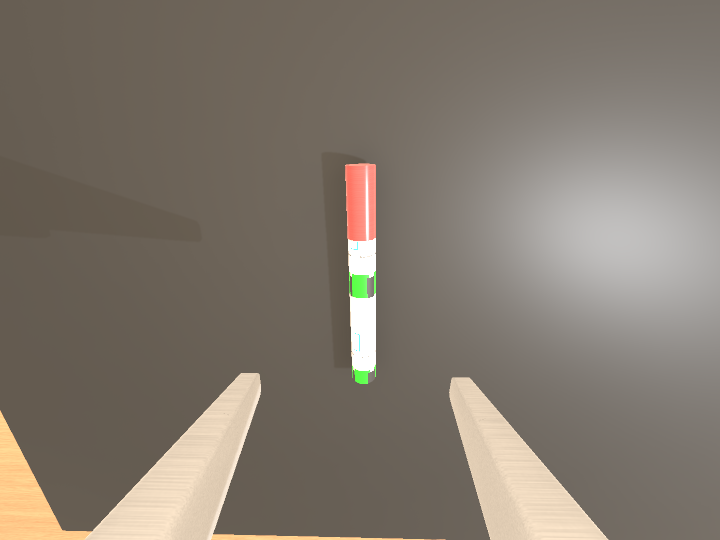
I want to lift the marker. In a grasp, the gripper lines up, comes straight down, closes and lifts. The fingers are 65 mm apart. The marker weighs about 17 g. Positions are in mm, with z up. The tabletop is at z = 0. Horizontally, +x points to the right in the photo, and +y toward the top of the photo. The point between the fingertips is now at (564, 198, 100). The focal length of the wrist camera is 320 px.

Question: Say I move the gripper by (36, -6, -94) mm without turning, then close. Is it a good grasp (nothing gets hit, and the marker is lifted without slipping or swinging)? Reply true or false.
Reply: false
